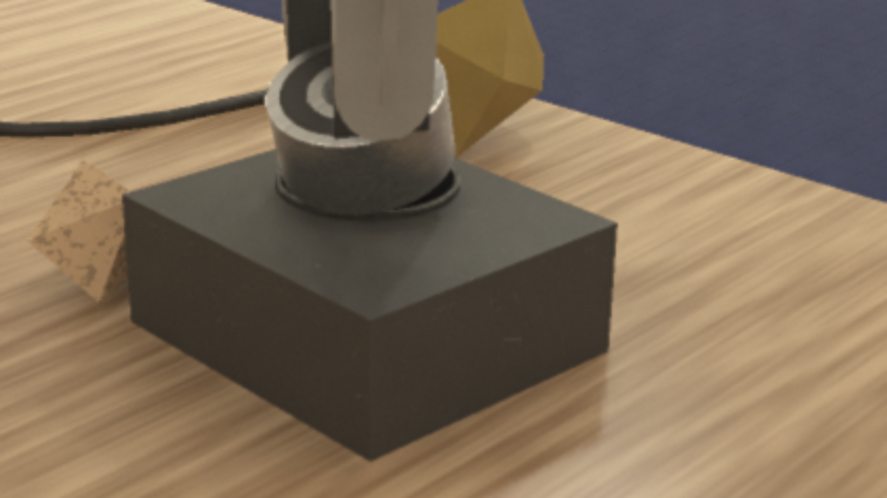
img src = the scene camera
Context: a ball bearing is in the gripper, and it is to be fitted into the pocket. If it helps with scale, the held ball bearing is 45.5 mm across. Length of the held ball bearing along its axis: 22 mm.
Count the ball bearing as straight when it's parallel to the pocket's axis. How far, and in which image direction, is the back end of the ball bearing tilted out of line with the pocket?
8° to the left
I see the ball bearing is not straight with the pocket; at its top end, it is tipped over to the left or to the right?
It is tipped to the left.
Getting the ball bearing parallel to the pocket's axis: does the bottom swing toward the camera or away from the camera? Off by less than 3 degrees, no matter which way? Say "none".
toward
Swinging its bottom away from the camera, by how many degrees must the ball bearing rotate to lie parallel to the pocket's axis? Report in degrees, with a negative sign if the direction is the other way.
-18
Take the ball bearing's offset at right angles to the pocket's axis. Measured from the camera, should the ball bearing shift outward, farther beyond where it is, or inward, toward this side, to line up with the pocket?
Outward
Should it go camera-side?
No.
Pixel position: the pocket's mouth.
[368, 177]
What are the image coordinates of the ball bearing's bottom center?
[367, 157]
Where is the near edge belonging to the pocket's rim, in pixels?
[368, 211]
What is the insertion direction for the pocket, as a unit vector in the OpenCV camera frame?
[-0.03, 0.89, 0.45]
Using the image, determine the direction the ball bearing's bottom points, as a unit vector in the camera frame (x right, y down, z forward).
[0.10, 0.70, 0.70]
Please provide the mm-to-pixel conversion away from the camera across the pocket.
1.4
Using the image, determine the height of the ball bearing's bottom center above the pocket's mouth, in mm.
7.6 mm
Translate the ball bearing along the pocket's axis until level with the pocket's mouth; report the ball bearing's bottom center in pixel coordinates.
[367, 184]
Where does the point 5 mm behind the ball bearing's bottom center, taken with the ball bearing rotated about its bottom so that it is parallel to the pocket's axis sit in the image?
[367, 138]
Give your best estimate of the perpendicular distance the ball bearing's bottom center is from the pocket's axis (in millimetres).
4.9 mm
